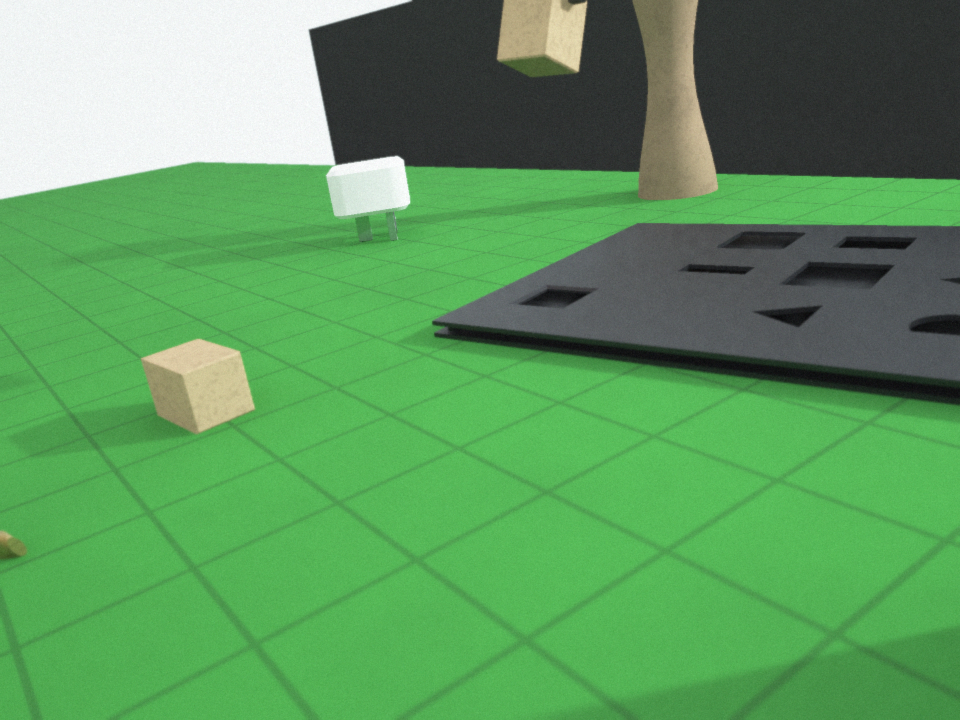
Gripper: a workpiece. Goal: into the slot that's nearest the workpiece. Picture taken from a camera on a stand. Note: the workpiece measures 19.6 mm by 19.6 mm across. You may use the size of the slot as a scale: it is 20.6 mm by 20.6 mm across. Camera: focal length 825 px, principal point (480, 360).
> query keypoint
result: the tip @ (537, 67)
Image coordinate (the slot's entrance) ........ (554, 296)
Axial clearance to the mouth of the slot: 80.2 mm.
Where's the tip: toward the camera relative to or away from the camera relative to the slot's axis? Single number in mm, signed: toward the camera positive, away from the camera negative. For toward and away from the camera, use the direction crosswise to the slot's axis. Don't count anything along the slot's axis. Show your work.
Tip at (537, 67), slot at (554, 296)
Gap along the axis ≈ 80.2 mm
Pushed straight in, it lands at (563, 296)
Its miss has a component of 1.8 px toward the camera
Scale that way ≈ 0.76 px/mm
Offset = 1.8 / 0.76 = 2.4 mm
Answer: 2.4
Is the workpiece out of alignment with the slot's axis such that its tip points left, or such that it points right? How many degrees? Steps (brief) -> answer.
Tip at (537, 67)
20 mm back along its center line: (545, 6)
If it were straight, that would be at (530, 2)
The difference has a component of 14.4 px right
At about 3.06 px/mm, that's 14.4 / 3.06 = 4.7 mm
Its back end leans asin(4.7 / 20) = 14° that way, so its tip points left
Answer: Left, 14 degrees
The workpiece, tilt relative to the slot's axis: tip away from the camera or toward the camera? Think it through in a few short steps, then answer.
If it were straight, the workpiece would be seen about 89° from end-on
It's seen about 106° from end-on
Its back end leans 106 - 89 = 17° away from the camera, so its tip points toward the camera
Answer: Toward
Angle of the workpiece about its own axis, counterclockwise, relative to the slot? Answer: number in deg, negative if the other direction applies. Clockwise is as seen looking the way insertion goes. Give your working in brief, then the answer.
Across its tip, its midline runs from (515, 69) to (560, 65)
Matched to the slot, that would run from (515, 69) to (560, 64)
So it's rolled about 0°
Answer: 0
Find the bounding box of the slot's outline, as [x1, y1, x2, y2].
[515, 286, 592, 306]
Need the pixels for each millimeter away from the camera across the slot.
0.8
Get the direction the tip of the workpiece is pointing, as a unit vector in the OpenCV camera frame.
[-0.12, 0.99, 0.07]
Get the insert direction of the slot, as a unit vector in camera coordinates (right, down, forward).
[0.14, 0.93, 0.34]
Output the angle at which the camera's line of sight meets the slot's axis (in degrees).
74 degrees
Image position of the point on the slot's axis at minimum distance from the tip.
(527, 68)
